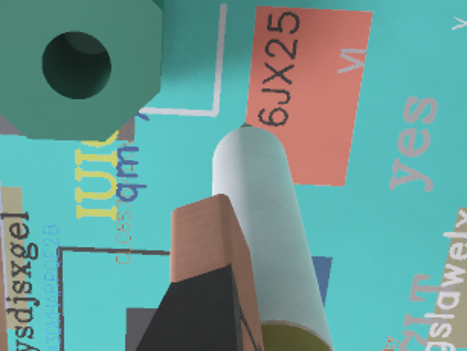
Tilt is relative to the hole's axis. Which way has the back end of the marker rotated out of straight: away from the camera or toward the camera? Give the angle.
Toward the camera, 6°
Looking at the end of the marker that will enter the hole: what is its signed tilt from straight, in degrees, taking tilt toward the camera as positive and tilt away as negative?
-6°
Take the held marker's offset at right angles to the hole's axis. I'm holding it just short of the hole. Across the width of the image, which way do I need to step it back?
To the left.
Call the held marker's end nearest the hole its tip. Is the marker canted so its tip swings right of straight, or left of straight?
Right
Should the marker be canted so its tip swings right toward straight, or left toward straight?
Left
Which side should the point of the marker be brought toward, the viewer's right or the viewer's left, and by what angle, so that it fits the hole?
The viewer's left, 3°
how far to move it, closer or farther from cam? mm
closer, 5.9 mm
